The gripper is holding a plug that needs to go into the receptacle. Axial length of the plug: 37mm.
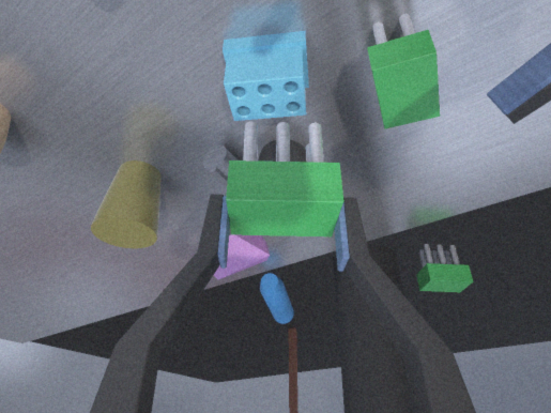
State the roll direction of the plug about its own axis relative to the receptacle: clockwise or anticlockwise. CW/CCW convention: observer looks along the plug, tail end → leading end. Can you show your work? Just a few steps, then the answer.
Across its leading end, its midline runs from (247, 135) to (317, 137)
Matched to the receptacle, that would run from (248, 139) to (317, 133)
So it's rolled about 9° clockwise
Final answer: Clockwise
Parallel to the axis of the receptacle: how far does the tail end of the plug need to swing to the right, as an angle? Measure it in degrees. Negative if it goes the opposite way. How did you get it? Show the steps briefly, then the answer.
Leading end at (282, 136)
30 mm back along its center line: (282, 202)
If it were straight, that would be at (282, 200)
The difference has a component of 0.6 px to the right
At about 2.88 px/mm, that's 0.6 / 2.88 = 0.2 mm
Its tail end leans asin(0.2 / 30) = 0° that way
Final answer: 0
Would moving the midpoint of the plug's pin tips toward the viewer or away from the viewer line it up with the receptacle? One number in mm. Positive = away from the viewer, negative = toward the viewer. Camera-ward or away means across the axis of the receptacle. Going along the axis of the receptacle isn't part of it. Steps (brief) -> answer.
Leading end at (282, 136), receptacle at (266, 100)
Gap along the axis ≈ 34.1 mm
Pushed straight in, it lands at (282, 79)
Its miss has a component of 21.6 px toward the viewer
Scale that way ≈ 1.71 px/mm
Offset = 21.6 / 1.71 = 12.6 mm
Final answer: +12.6
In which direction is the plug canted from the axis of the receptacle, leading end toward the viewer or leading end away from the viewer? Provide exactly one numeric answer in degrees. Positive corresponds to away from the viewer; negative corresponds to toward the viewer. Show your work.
Leading end at (282, 136)
30 mm back along its center line: (282, 202)
If it were straight, that would be at (282, 200)
The difference has a component of 2.0 px away from the viewer
At about 1.58 px/mm, that's 2.0 / 1.58 = 1.3 mm
Its tail end leans asin(1.3 / 30) = 2° that way, so its leading end points toward the viewer
Final answer: -2
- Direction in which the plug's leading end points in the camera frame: [0.01, -0.84, 0.55]
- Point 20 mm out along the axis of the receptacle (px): (265, 132)
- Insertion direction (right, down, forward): [0.02, -0.81, 0.58]
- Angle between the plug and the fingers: 1 degree
